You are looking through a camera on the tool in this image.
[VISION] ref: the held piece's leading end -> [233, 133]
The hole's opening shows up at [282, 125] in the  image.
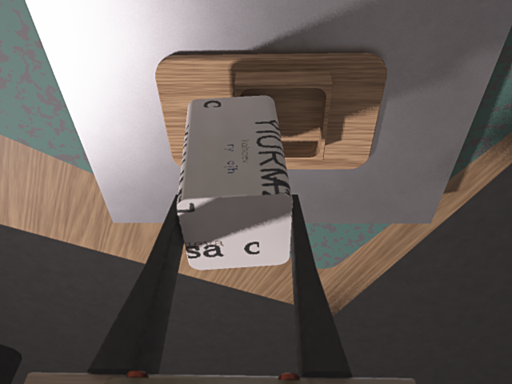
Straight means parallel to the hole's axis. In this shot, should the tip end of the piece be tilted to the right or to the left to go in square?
It should be tilted to the right.

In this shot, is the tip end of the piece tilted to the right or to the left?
It's tilted to the left.

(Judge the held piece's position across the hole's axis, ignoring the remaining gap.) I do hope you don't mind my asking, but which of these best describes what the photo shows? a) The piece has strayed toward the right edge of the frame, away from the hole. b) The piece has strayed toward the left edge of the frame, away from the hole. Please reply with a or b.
b

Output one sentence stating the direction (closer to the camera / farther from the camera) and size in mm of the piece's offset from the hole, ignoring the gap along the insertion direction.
The piece is 1.1 mm farther from the camera.

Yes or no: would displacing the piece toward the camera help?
Yes

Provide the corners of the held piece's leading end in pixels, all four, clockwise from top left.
[186, 99], [274, 94], [274, 163], [197, 167]

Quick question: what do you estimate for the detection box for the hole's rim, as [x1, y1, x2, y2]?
[239, 87, 327, 157]

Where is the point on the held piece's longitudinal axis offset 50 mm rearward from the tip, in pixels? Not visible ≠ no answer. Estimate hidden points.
[236, 205]

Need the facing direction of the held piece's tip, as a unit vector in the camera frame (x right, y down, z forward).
[-0.06, -0.68, 0.73]

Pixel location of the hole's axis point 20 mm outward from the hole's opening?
[283, 149]

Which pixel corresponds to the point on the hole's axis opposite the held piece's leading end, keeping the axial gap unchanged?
[282, 133]

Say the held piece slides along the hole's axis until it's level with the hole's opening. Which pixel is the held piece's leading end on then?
[234, 125]

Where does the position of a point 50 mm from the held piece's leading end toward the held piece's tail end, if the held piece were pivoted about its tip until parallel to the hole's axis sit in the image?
[225, 206]
